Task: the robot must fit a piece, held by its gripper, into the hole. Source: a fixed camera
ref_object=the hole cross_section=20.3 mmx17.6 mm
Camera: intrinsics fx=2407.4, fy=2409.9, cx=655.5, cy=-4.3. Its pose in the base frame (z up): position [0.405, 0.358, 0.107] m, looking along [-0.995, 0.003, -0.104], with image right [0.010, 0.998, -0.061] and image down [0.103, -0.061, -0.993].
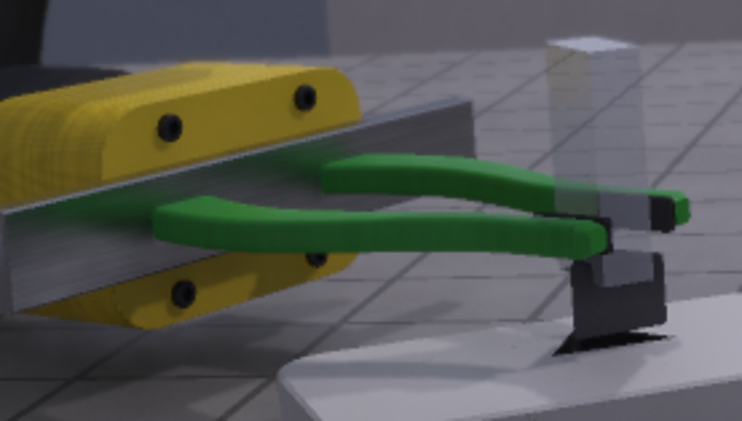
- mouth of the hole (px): [602, 338]
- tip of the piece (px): [609, 326]
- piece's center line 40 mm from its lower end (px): [593, 82]
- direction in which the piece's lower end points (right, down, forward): [0.06, 0.99, 0.10]
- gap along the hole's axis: 0.003 m
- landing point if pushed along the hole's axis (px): [610, 343]
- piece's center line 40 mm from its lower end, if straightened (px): [593, 82]
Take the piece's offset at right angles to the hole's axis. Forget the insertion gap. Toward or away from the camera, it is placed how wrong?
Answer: Too much toward the camera
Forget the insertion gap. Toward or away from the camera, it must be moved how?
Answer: Away from the camera
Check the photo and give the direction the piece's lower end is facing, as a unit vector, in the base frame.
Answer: [0.00, 0.00, -1.00]
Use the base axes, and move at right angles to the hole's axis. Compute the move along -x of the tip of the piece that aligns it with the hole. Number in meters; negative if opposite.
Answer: +0.004
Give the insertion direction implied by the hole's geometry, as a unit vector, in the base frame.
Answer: [0.00, 0.00, -1.00]
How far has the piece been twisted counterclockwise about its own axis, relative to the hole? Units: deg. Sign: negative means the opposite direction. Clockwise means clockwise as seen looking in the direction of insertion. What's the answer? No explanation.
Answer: +5.5
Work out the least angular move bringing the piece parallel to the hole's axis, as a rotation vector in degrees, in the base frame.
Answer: [0, 0, 0]
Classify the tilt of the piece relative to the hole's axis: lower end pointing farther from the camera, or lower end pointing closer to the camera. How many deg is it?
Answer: 0.0 degrees
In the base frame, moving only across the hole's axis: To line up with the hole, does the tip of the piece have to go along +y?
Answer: no
